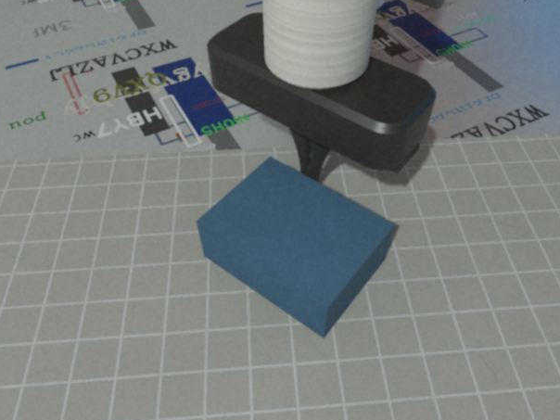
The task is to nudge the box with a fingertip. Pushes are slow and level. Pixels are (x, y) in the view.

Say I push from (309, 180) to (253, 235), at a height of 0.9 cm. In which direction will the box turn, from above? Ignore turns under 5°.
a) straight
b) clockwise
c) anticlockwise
c
